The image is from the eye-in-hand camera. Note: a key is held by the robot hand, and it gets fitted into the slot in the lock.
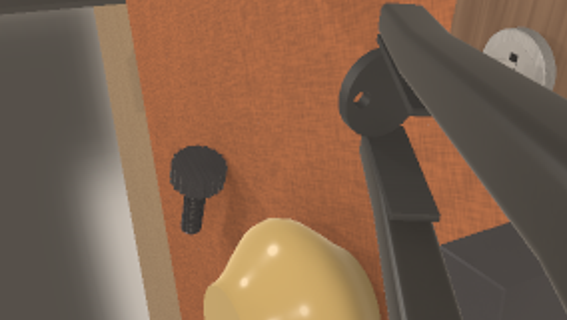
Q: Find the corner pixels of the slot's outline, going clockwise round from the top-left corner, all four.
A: (510, 52), (518, 55), (509, 90), (501, 86)
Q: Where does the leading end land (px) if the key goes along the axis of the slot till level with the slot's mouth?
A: (516, 65)
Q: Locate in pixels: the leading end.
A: (511, 66)
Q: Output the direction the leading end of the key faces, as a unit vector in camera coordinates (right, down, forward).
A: [0.87, -0.20, 0.45]
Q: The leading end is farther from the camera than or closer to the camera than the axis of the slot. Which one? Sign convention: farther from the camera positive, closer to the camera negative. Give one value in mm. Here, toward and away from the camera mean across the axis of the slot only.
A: -2.4
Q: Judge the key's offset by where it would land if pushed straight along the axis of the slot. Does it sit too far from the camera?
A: No.
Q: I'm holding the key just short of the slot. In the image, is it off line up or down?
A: up
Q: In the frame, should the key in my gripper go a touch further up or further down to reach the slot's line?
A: down
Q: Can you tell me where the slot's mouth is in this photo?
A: (510, 71)
